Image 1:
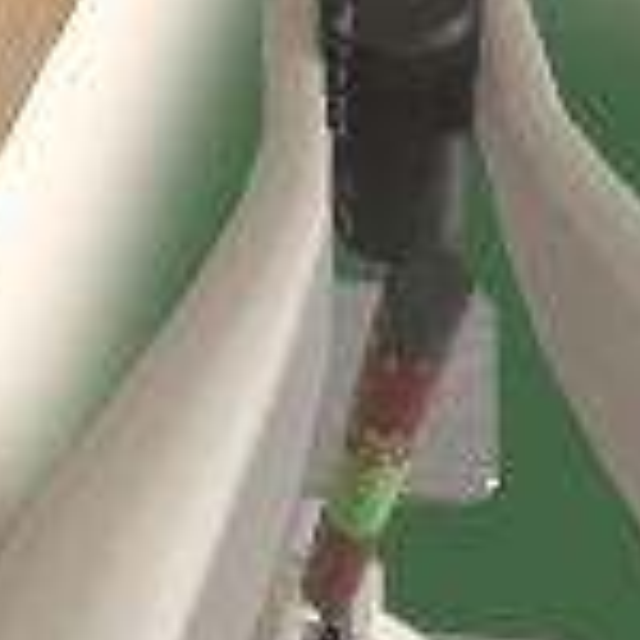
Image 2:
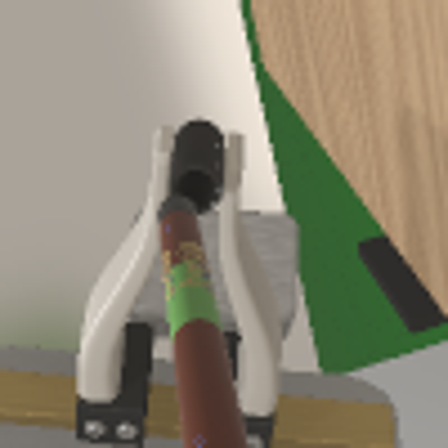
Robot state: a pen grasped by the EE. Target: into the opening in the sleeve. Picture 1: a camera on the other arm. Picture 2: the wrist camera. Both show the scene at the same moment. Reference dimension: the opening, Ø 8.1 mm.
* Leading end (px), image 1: [429, 280]
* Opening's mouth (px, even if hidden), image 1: [395, 200]
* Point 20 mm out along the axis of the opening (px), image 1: [391, 332]
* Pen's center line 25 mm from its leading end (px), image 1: [395, 384]
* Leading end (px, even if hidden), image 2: [176, 212]
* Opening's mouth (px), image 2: [195, 190]
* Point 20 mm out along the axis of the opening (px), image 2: [191, 233]
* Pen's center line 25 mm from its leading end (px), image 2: [183, 255]
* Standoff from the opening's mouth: 13.7 mm
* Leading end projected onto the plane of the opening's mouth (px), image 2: [179, 184]
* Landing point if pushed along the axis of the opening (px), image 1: [435, 187]
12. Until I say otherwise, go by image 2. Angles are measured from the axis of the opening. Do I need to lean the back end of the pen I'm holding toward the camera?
No.
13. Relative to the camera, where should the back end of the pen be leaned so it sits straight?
Away from the camera
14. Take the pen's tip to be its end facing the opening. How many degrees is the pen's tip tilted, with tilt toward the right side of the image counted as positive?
-4.6°
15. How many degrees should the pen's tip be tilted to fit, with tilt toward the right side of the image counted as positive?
4.6°
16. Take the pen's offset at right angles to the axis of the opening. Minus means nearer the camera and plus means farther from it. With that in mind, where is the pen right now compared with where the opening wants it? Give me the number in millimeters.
-0.9 mm
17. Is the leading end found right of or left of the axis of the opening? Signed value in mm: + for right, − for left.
-3.1
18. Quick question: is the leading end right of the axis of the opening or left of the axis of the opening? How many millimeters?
Left, 3.1 mm
